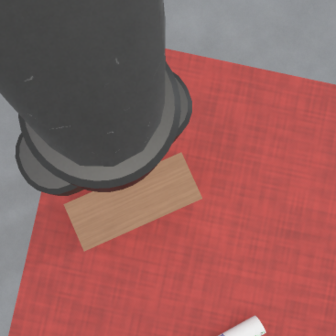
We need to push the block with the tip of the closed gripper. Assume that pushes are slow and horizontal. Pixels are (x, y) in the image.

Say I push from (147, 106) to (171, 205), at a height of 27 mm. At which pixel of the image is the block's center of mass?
(132, 201)

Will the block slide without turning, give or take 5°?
No
